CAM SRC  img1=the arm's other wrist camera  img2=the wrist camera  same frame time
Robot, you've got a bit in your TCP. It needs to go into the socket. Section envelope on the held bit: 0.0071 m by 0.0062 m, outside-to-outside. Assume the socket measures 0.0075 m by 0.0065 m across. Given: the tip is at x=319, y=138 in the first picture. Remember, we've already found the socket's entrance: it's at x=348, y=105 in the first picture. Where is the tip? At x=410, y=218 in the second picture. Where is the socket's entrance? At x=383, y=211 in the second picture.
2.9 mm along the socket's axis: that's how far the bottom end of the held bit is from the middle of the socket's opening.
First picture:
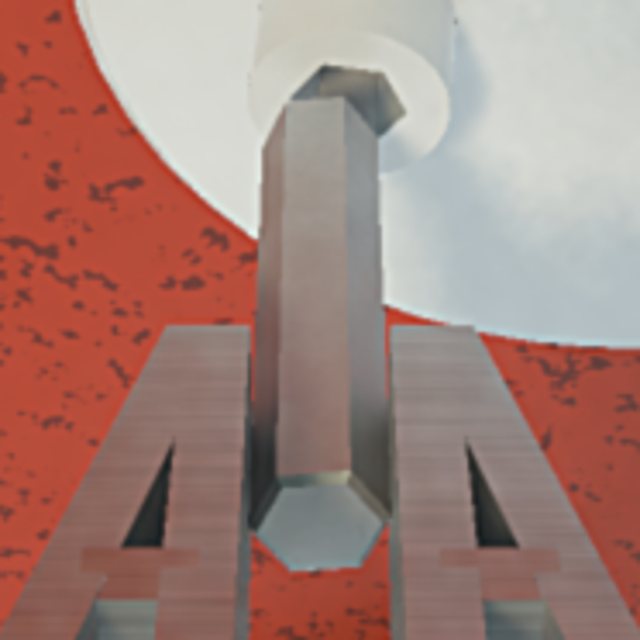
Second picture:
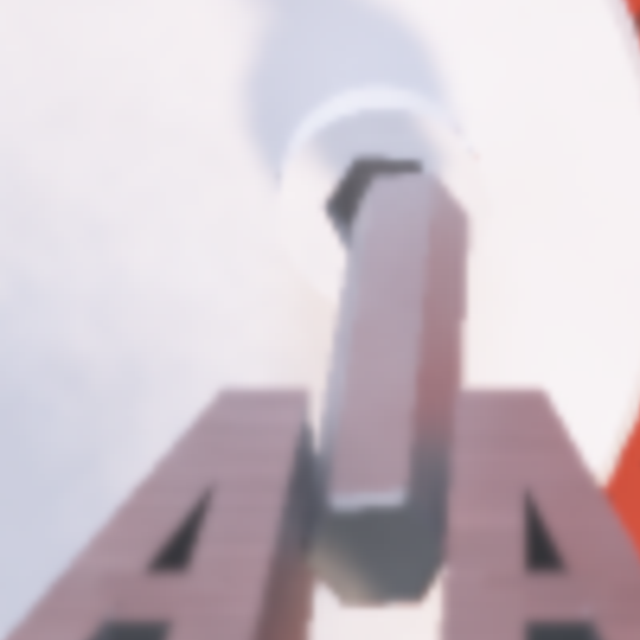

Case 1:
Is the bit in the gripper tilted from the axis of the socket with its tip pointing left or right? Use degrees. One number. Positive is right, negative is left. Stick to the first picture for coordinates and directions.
-4

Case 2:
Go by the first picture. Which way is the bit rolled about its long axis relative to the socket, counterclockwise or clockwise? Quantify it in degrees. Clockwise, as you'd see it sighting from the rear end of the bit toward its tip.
counterclockwise, 12°

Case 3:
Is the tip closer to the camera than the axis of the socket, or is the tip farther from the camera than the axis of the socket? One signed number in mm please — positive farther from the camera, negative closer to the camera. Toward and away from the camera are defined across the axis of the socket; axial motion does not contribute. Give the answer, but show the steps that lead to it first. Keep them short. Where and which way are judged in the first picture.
Tip at x=319, y=138, socket at x=348, y=105
Gap along the axis ≈ 2.9 mm
Pushed straight in, it lands at x=324, y=105
Its miss has a component of 2.8 px farther from the camera
Scale that way ≈ 11.46 px/mm
Offset = 2.8 / 11.46 = 0.2 mm
Answer: +0.2

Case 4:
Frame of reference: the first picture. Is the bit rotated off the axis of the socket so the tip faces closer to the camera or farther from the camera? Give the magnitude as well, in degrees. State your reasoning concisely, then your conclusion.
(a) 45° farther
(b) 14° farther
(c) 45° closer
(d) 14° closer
If it were straight, the bit would be seen about 46° from end-on
It's seen about 32° from end-on
Its rear end leans 46 - 32 = 14° closer to the camera, so its tip points farther from the camera
Answer: b
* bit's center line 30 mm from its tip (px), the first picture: x=319, y=453
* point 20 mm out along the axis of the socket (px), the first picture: x=319, y=354
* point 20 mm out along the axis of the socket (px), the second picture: x=395, y=289
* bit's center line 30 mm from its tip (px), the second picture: x=382, y=489
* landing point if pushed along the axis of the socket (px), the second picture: x=408, y=208
